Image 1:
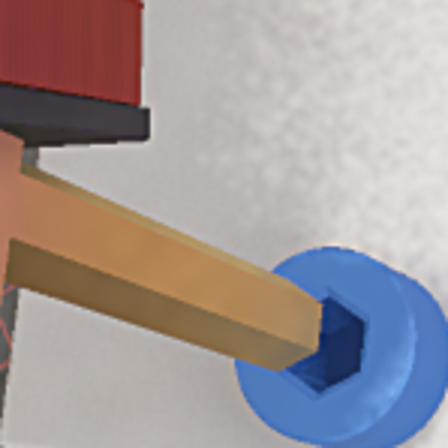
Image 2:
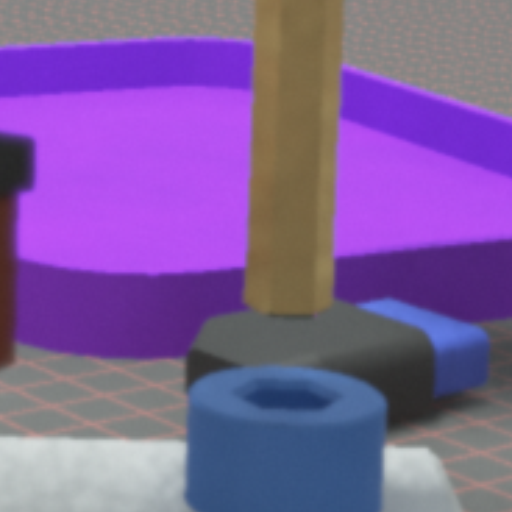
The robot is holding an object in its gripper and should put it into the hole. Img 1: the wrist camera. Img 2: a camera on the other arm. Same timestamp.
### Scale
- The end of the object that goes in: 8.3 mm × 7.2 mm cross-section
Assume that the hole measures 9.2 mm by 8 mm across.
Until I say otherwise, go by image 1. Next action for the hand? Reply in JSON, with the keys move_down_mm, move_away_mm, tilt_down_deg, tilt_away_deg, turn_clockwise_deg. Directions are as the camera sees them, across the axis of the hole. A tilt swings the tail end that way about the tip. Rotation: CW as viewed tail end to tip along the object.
{"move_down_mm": 0.3, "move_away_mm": 0.2, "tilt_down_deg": 0, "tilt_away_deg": 0, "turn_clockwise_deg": 0}
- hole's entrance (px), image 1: (320, 343)
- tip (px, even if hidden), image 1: (285, 326)
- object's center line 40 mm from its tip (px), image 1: (28, 227)
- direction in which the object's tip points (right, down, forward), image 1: [0.48, 0.18, 0.86]
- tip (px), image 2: (287, 308)
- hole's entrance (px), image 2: (287, 394)
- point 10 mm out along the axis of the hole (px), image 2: (291, 288)
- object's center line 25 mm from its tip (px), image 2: (298, 43)
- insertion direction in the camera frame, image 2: [-0.04, 1.00, 0.04]
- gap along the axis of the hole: 0.008 m
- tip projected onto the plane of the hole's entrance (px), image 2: (284, 393)
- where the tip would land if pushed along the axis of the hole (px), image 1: (323, 341)
